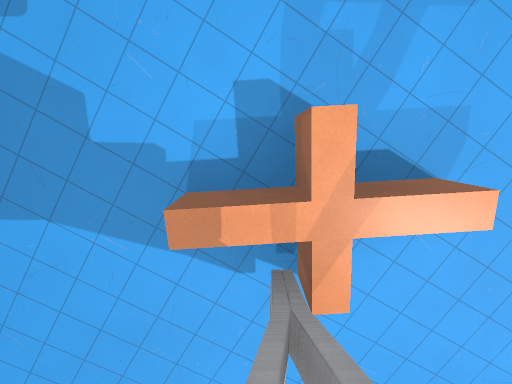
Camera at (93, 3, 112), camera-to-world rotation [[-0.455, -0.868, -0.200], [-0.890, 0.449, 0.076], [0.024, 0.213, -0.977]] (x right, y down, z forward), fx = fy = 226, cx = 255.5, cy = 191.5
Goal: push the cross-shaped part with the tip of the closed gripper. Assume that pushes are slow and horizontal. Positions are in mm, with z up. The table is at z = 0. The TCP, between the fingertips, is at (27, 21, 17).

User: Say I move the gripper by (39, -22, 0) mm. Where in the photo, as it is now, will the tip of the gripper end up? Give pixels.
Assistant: (287, 194)

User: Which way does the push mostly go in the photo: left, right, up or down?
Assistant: up

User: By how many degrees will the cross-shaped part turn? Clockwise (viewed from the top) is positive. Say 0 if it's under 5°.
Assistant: 20
